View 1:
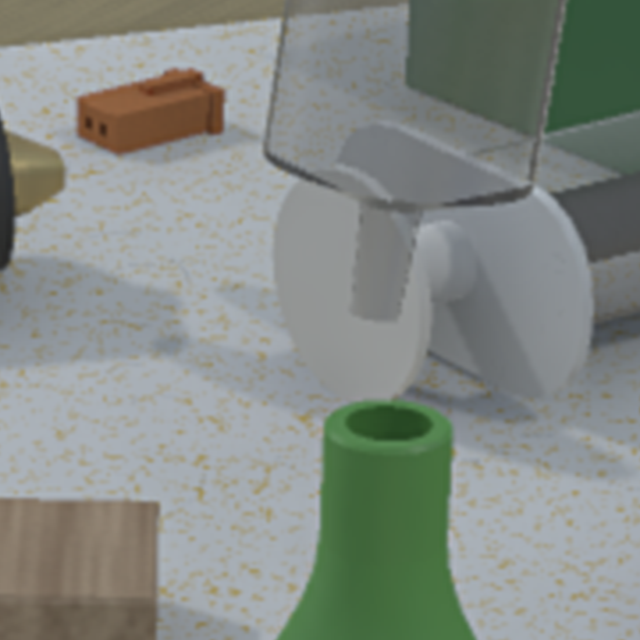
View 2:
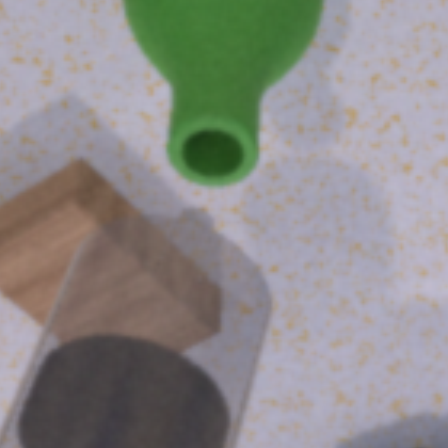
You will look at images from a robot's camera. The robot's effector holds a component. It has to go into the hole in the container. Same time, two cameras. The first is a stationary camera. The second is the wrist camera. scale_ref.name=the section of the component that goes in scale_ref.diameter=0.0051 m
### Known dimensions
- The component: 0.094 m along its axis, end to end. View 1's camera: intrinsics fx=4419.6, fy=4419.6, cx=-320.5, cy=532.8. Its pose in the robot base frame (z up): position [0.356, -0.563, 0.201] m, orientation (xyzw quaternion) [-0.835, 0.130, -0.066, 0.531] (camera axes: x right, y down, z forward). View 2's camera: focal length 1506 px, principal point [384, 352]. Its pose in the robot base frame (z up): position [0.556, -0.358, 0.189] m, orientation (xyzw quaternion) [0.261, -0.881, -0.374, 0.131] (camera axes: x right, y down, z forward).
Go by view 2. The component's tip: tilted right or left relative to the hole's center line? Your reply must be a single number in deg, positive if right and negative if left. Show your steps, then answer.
Tip at [197, 220]
30 mm back along its center line: [131, 410]
If it were straight, that would be at [182, 417]
The difference has a component of 51.5 px left
At about 9.99 px/mm, that's 51.5 / 9.99 = 5.2 mm
Its rear end leans asin(5.2 / 30) = 10° that way, so its tip points right
So: 10
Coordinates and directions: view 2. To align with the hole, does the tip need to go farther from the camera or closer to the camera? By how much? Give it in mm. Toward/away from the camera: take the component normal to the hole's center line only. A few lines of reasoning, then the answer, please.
View 2: tip at [197, 220], hole at [212, 153]
View 1: tip at [374, 315], hole at [388, 423]
Let g be the gap along the axis, d the offset away from view 2's camera, and s the offset to the right in view 2
s ≈ -1.3 mm
In view 2 it looks 7.7 mm out along the axis: 0.63 g + 0.77 d = 7.7
In view 1 it looks 9.0 mm out along the axis: 0.91 g + 0.25 d - 0.32 s = 9.0
Solving: g = 8.6 mm, d = 2.9 mm
So: 2.9 mm closer
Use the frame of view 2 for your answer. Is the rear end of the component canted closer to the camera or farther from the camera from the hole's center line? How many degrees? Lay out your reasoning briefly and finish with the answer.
If it were straight, the component would be seen about 42° from end-on
It's seen about 42° from end-on
Its rear end leans 42 - 42 = 0°
So: 0°
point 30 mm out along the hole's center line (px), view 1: [403, 83]
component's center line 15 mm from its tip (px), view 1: [402, 140]
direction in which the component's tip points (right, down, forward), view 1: [-0.10, 0.94, 0.32]
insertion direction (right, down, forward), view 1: [0.03, 0.90, 0.43]
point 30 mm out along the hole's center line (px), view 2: [200, 337]
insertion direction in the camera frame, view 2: [-0.04, -0.73, 0.69]
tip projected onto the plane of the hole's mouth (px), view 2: [200, 172]
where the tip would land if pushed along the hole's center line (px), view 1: [370, 408]
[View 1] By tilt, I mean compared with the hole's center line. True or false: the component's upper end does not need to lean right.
true
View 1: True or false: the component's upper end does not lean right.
false
